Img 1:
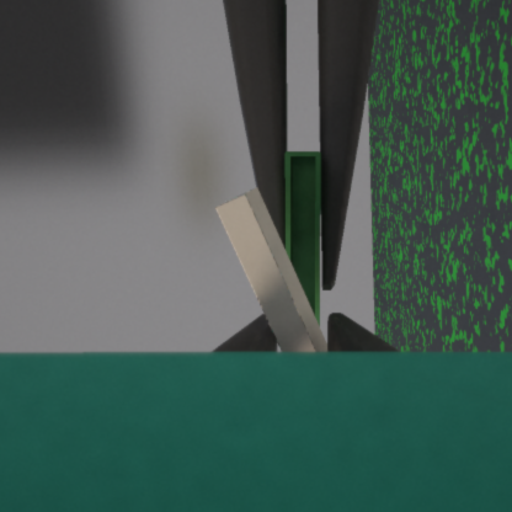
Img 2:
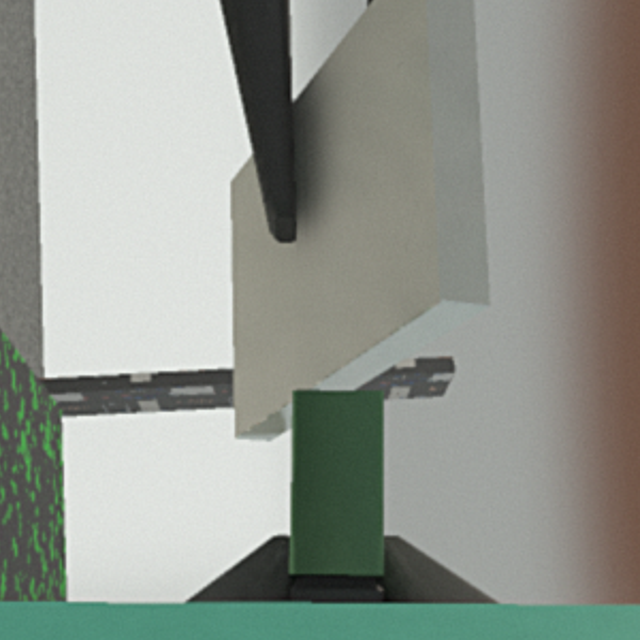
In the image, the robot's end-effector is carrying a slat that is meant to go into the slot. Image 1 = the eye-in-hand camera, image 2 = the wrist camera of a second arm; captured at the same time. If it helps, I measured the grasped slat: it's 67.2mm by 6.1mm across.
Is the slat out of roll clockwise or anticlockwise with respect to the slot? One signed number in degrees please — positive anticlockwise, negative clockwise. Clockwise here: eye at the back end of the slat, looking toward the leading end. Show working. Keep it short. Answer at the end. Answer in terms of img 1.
Across its leading end, its midline runs from (290, 322) to (313, 313)
Matched to the slot, that would run from (289, 317) to (314, 317)
So it's rolled about 24° anticlockwise
Answer: 24
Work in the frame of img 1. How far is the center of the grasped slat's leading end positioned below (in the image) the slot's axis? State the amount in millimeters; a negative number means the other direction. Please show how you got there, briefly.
Leading end at (302, 317), slot at (302, 287)
Gap along the axis ≈ 11.7 mm
Pushed straight in, it lands at (303, 308)
Its miss has a component of 20.9 px toward the bottom of the picture
Scale that way ≈ 3.75 px/mm
Offset = 20.9 / 3.75 = 5.6 mm
Answer: 5.6
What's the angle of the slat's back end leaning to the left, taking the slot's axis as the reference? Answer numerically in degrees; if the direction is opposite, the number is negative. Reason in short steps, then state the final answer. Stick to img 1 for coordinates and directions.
Leading end at (302, 317)
30 mm back along its center line: (304, 348)
If it were straight, that would be at (298, 348)
The difference has a component of 5.8 px to the right
At about 4.86 px/mm, that's 5.8 / 4.86 = 1.2 mm
Its back end leans asin(1.2 / 30) = 2° that way, so its leading end points to the left
Answer: -2
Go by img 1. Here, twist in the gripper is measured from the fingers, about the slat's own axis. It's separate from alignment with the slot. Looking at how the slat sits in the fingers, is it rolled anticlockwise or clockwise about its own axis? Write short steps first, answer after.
Across its leading end, its midline runs from (290, 322) to (313, 313)
Square in the fingers, that would run from (289, 317) to (314, 317)
So it's rolled about 24° anticlockwise
Answer: anticlockwise
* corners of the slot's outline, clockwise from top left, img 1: (290, 156), (315, 156), (314, 411), (290, 410)
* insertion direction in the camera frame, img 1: [0.03, -0.18, 0.98]
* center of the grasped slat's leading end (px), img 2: (339, 385)
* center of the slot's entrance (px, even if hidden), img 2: (339, 463)
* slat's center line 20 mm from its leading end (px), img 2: (334, 240)
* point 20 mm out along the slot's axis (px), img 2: (341, 310)
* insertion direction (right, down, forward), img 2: [-0.01, 0.99, -0.17]
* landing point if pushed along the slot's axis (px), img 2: (338, 472)
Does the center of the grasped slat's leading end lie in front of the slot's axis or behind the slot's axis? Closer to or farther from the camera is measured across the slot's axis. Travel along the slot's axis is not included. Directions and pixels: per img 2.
behind
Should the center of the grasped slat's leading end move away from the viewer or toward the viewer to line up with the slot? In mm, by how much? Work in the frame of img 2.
5.6 mm toward
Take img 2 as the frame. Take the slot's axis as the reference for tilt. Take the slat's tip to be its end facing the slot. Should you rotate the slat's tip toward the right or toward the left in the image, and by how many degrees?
Toward the left, 2°
